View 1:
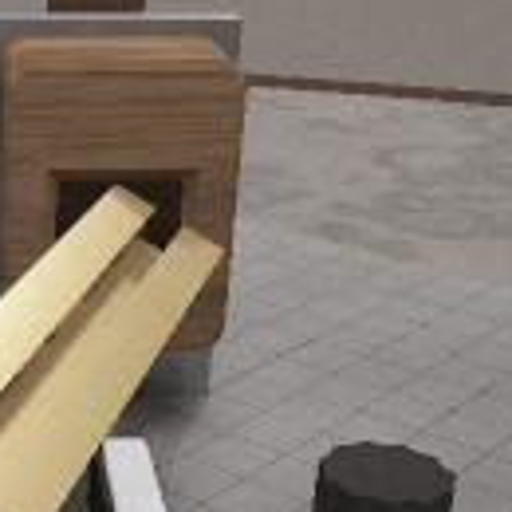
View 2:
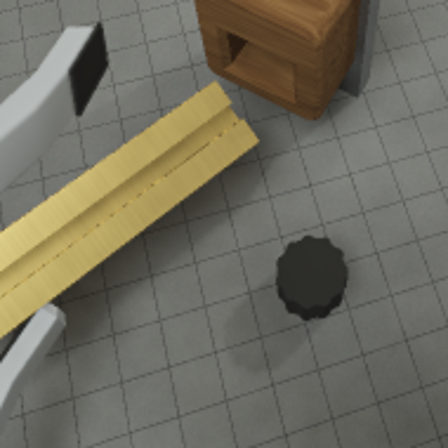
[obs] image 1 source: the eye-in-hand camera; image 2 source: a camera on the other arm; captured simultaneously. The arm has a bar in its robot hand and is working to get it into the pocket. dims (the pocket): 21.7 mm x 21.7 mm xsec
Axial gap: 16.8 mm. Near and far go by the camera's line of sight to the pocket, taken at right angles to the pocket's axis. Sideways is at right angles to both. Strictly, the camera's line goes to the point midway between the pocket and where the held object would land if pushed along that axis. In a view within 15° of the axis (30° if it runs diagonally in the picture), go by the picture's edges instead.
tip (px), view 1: (139, 267)
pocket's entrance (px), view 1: (118, 243)
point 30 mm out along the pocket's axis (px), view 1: (139, 304)
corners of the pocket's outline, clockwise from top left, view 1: (57, 181), (185, 181), (176, 302), (53, 302)
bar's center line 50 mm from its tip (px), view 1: (40, 393)
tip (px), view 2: (230, 113)
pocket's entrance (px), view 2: (257, 66)
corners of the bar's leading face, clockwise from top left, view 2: (204, 87), (215, 80), (259, 141), (244, 143)
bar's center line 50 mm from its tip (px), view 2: (73, 228)
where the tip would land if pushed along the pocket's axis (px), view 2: (261, 66)
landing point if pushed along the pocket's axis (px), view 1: (127, 235)
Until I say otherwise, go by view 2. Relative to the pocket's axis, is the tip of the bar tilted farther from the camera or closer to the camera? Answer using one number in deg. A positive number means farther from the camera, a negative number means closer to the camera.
-8
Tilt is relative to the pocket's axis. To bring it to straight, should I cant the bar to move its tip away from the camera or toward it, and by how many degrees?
Tip away from the camera, 8°
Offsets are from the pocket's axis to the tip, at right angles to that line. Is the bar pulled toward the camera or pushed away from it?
pulled
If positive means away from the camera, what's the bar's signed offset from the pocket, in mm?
-1.7 mm
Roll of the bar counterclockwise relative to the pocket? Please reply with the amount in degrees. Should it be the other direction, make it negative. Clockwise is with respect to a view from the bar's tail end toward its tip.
-26
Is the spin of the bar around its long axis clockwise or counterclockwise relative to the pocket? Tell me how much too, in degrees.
clockwise, 26°
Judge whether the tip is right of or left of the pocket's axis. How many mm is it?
right, 1.0 mm
